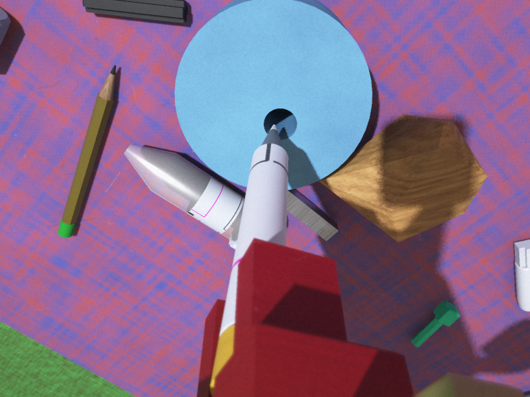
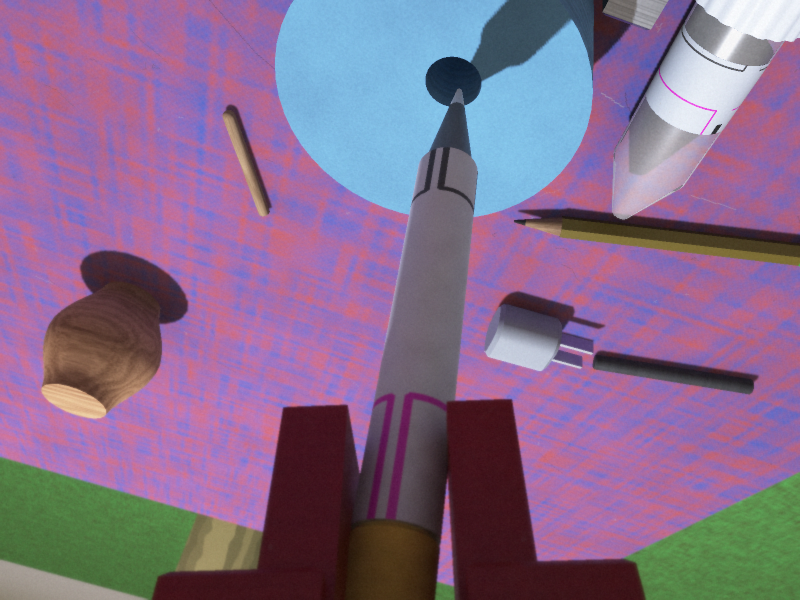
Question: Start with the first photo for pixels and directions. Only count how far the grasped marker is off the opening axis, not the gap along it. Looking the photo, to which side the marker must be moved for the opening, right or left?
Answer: Right
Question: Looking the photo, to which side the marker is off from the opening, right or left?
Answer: Left
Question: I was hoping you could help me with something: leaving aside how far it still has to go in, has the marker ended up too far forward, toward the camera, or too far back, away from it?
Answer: back
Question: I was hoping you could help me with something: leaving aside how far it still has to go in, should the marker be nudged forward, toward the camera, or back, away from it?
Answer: forward
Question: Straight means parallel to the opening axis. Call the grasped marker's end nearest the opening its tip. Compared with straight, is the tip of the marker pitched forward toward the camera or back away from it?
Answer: The tip is pitched forward toward the camera.
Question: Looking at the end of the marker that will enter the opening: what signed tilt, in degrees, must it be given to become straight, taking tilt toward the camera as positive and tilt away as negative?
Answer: -3°
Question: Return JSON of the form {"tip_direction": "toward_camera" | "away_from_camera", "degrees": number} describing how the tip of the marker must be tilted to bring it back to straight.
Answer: {"tip_direction": "away_from_camera", "degrees": 3}
